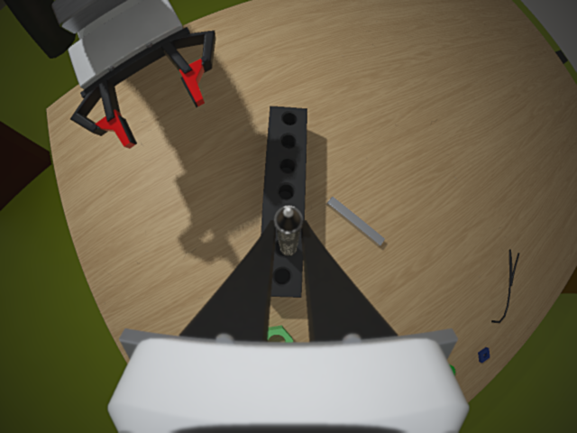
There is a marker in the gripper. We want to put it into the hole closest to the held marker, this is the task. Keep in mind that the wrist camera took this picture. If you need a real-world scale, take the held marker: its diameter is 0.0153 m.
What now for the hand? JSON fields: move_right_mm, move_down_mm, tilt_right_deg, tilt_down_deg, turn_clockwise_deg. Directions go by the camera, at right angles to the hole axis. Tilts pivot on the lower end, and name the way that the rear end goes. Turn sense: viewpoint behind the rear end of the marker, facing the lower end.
{"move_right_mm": -4.3, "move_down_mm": -1.6, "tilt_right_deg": 4, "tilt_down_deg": 4, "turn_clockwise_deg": 0}
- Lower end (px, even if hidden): (288, 249)
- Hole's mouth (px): (284, 247)
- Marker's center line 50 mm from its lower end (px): (288, 241)
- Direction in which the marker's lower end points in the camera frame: [0.00, 0.24, 0.97]
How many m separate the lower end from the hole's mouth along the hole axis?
Can't tell exactly when looking along the axis: roughly 0.0000 to 0.0060 m. A look from the side would help.
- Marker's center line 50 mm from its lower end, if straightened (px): (292, 246)
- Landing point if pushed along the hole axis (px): (288, 249)
